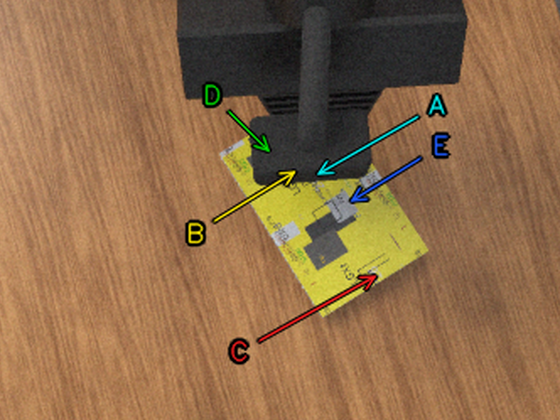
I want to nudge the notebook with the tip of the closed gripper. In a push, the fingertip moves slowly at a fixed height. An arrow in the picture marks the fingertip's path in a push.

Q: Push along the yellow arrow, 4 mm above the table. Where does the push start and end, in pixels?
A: From [214, 221] to [294, 172]

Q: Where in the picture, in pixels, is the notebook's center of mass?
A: [323, 203]

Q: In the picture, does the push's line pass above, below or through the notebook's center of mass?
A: Above it

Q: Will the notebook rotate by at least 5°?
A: Yes.
